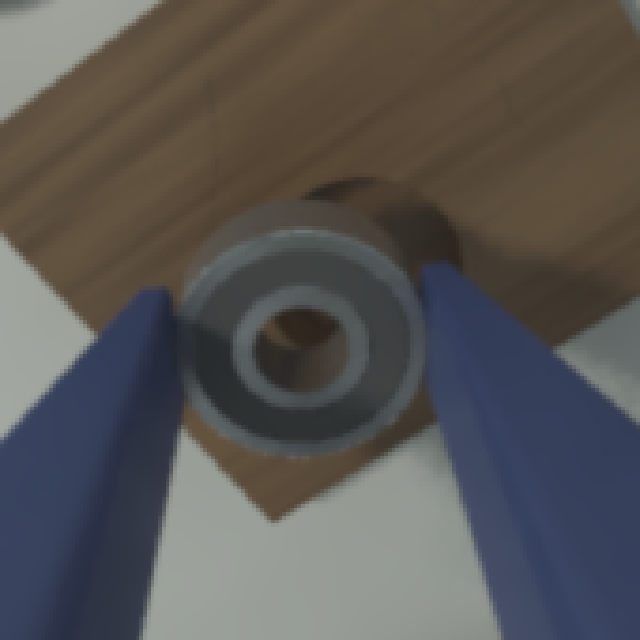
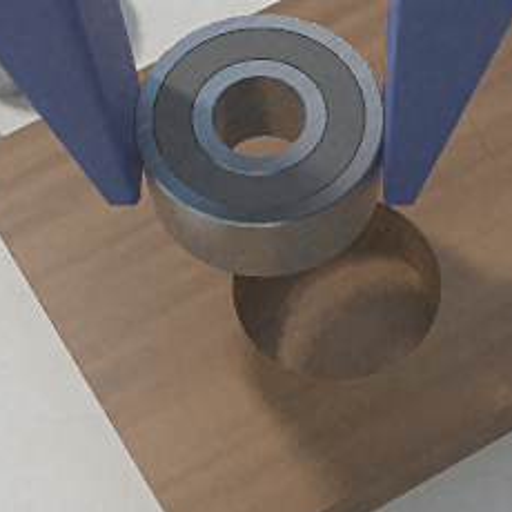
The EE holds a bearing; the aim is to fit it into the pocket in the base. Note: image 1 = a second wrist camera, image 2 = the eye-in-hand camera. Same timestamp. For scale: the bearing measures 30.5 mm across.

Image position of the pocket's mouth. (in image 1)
[361, 274]
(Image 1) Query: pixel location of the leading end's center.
[299, 309]
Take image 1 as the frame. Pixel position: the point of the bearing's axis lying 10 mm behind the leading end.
[301, 347]
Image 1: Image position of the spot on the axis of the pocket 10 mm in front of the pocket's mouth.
[367, 304]
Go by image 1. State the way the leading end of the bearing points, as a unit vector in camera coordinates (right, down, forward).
[-0.06, -0.36, 0.93]
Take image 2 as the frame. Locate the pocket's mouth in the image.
[336, 284]
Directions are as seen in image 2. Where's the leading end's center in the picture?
[265, 173]
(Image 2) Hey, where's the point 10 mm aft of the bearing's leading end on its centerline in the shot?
[259, 119]
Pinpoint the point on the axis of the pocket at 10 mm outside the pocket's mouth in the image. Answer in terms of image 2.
[336, 244]
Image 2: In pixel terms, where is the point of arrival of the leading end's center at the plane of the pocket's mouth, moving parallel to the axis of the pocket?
[273, 257]
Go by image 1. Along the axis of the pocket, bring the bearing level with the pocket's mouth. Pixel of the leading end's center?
[297, 252]
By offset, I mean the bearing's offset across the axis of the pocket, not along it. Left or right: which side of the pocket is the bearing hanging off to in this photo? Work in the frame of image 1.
left
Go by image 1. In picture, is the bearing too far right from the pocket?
No
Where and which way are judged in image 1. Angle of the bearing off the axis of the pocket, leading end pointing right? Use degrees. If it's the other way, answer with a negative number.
0
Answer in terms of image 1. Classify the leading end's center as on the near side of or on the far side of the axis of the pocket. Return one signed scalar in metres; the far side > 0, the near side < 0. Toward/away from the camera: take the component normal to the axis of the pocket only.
-0.0050
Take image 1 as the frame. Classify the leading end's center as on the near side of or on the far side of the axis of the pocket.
near side
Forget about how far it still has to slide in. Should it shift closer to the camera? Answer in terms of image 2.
Yes
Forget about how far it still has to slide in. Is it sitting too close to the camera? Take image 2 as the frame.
No
